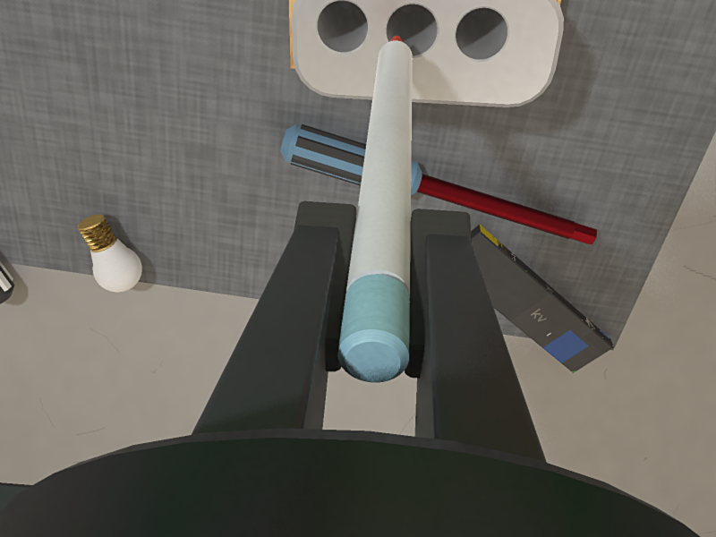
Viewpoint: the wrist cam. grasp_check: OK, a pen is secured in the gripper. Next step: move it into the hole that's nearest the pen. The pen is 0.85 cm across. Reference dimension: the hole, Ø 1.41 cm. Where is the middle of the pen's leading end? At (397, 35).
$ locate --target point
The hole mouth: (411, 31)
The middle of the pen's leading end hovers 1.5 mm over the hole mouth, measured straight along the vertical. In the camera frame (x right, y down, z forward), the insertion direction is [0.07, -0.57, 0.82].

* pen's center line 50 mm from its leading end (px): (391, 104)
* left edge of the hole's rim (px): (386, 30)
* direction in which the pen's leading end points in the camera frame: [0.07, -0.57, 0.82]
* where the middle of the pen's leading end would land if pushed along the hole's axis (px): (397, 33)
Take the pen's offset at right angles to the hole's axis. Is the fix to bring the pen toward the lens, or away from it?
Toward the lens, 1 mm.
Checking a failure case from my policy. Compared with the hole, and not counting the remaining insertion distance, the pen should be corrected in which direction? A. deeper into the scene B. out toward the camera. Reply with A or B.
B
